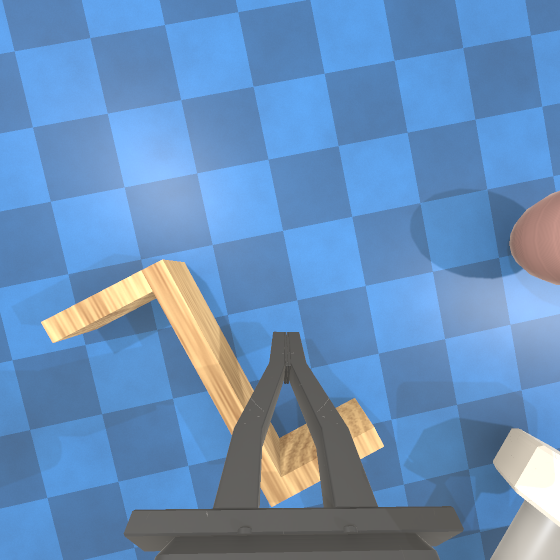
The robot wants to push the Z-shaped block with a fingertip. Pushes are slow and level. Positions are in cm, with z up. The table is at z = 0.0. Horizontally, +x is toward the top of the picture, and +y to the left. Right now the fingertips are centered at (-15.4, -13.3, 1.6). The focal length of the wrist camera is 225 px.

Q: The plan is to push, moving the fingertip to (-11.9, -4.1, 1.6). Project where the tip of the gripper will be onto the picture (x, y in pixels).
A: (148, 291)

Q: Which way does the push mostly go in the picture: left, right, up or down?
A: left

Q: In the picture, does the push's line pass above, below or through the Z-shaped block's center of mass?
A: Above it

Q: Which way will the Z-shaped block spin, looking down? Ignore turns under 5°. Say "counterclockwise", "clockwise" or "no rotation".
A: counterclockwise
